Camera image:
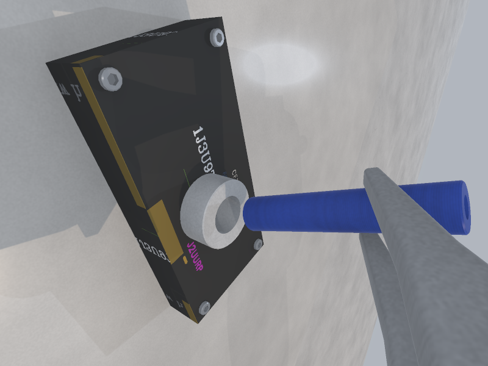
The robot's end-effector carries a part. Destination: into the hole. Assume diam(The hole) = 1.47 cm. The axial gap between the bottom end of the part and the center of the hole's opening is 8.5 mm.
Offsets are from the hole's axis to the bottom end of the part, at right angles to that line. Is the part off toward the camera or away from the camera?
away from the camera
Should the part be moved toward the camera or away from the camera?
toward the camera
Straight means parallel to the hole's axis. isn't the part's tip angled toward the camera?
no
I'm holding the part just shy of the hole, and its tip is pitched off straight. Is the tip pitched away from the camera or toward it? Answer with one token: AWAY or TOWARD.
AWAY
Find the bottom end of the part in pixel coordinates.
x=254, y=213
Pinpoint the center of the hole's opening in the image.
x=228, y=214
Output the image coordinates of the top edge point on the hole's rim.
x=235, y=196
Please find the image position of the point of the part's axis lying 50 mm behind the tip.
x=398, y=209
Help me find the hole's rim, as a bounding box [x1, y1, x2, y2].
[215, 195, 240, 233]
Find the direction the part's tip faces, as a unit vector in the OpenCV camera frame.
[-0.73, 0.08, 0.67]
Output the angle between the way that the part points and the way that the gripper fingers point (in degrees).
60 deg
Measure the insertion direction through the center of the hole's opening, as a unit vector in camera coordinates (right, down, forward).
[-0.80, -0.23, 0.55]
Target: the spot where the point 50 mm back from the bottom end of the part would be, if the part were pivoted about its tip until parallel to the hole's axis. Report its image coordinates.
x=399, y=263
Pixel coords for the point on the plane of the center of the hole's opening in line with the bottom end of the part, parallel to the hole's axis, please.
x=236, y=207
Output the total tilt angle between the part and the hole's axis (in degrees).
20 deg
